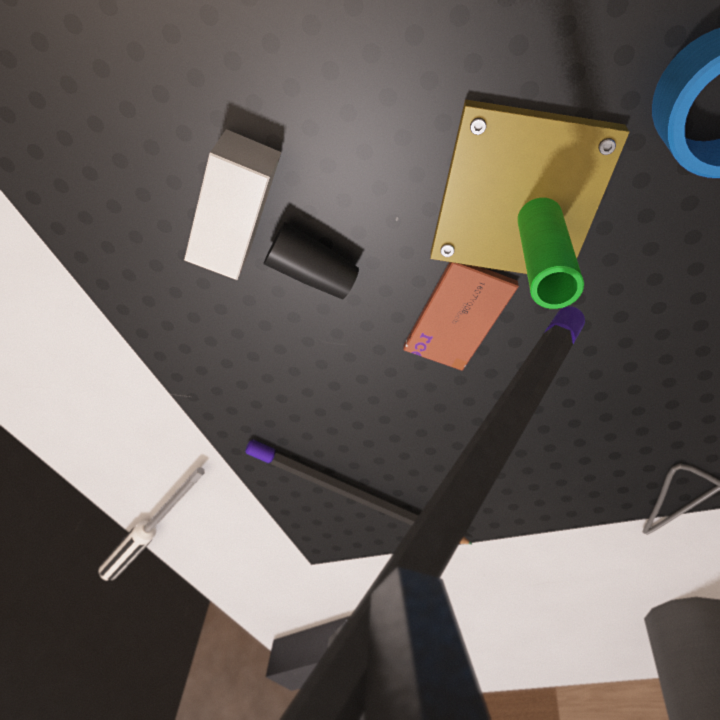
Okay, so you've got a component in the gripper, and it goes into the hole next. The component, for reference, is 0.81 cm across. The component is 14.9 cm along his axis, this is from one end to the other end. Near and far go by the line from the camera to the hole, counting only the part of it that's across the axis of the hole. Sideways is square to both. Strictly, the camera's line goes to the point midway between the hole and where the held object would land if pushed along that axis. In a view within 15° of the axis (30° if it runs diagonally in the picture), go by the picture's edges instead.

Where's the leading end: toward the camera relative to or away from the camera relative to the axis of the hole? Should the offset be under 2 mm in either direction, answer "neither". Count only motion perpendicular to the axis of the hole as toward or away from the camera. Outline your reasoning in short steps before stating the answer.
Leading end at (571, 318), hole at (557, 288)
Gap along the axis ≈ 16.4 mm
Pushed straight in, it lands at (562, 285)
Its miss has a component of 1.1 px toward the camera
Scale that way ≈ 2.63 px/mm
Offset = 1.1 / 2.63 = 0.4 mm
Final answer: neither
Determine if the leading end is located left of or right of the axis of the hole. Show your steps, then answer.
Leading end at (571, 318), hole at (557, 288)
Gap along the axis ≈ 16.4 mm
Pushed straight in, it lands at (562, 285)
Its miss has a component of 6.0 px right
Scale that way ≈ 3.43 px/mm
Offset = 6.0 / 3.43 = 1.7 mm
Final answer: Right
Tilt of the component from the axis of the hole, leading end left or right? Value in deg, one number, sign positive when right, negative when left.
17
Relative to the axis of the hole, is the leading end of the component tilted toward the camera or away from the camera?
Away
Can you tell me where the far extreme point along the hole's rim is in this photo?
(561, 303)
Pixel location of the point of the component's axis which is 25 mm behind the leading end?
(548, 353)
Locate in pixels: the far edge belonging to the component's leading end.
(572, 328)
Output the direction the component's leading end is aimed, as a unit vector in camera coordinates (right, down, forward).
[0.49, -0.42, 0.77]
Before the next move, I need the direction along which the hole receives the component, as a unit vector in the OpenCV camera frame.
[0.10, -0.66, 0.75]
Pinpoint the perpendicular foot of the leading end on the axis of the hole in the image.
(565, 321)
